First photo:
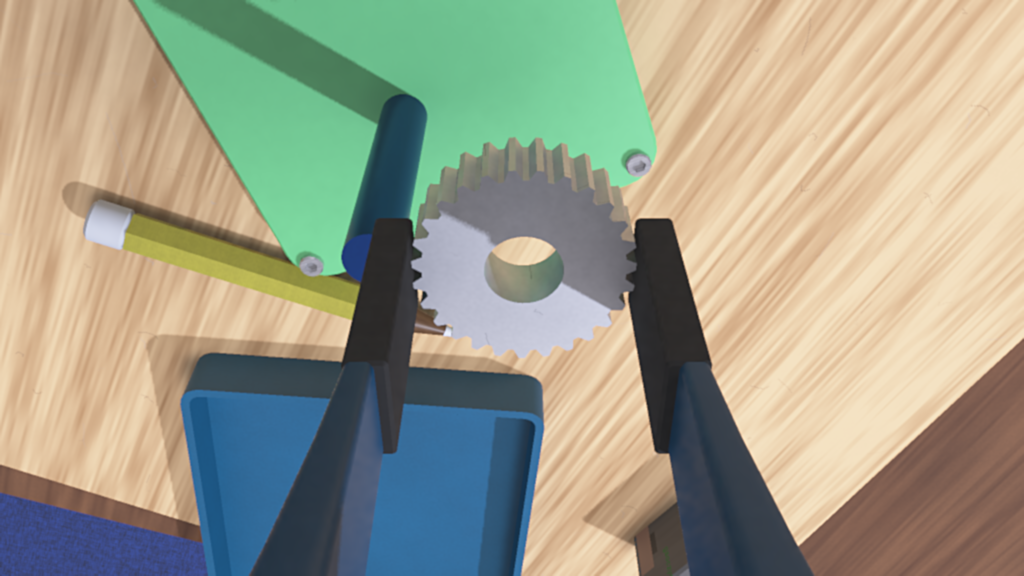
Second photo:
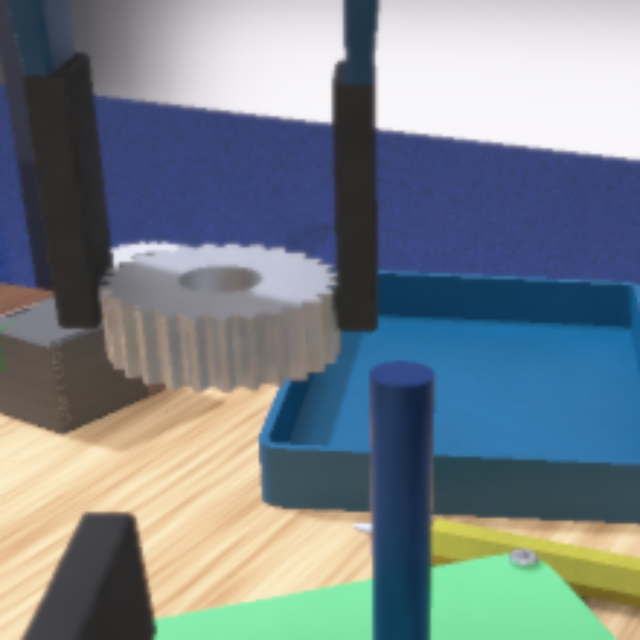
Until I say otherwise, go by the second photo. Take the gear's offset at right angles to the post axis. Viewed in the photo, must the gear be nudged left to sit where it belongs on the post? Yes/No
No

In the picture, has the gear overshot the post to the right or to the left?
It has overshot to the left.

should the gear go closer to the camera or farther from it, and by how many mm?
farther from the camera, 8.8 mm

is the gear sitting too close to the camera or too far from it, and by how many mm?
too close to the camera, 8.8 mm

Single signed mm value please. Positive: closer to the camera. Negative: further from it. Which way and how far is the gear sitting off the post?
8.8
